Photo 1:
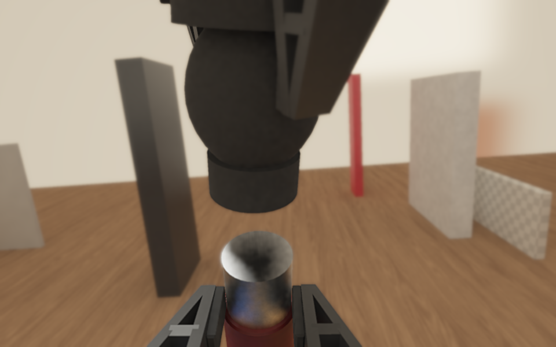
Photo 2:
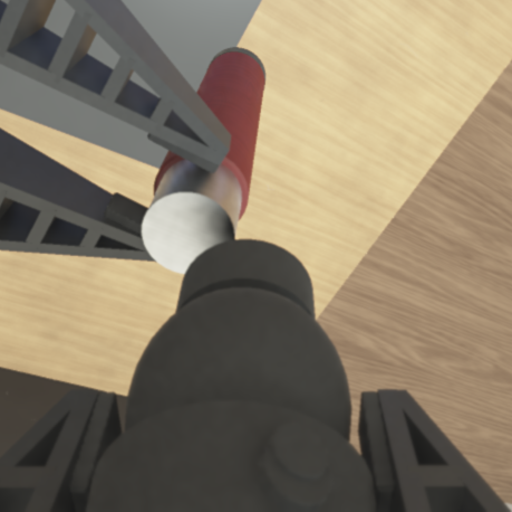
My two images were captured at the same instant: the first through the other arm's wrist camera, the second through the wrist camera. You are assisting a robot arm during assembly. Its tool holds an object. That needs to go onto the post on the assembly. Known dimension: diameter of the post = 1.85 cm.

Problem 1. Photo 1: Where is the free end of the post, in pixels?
[257, 253]
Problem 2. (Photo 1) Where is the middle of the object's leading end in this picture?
[253, 189]
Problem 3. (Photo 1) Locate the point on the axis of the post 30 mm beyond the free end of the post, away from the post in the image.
[253, 149]
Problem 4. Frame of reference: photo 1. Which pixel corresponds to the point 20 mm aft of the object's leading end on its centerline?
[254, 120]
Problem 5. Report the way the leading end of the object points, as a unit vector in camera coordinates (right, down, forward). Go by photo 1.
[-0.04, 0.89, 0.46]
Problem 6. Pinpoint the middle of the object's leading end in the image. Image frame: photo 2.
[247, 293]
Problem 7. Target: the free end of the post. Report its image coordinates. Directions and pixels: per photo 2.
[188, 234]
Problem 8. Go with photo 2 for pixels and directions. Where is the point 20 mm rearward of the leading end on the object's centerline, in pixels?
[242, 373]
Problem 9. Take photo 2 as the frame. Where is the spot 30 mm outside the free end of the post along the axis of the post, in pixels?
[159, 330]
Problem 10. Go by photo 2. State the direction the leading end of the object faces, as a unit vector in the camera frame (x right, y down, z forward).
[-0.01, -0.46, 0.89]
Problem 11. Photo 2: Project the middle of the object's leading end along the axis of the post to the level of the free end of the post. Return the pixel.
[250, 261]
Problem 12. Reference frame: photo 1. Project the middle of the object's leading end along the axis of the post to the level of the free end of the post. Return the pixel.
[255, 221]
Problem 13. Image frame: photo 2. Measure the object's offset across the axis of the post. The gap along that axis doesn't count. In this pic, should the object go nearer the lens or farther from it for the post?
Nearer
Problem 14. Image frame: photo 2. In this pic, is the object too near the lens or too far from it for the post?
Too far
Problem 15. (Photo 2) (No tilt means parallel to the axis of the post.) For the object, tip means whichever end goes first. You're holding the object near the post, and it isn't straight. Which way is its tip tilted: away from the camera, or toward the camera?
toward
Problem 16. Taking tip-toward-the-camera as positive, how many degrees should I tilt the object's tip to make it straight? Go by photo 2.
-3 degrees
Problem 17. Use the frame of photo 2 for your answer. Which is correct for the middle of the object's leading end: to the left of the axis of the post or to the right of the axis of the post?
right
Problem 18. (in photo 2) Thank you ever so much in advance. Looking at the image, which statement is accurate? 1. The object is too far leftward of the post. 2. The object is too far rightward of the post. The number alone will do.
2
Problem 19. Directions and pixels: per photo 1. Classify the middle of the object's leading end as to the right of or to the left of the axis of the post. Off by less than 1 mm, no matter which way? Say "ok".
ok
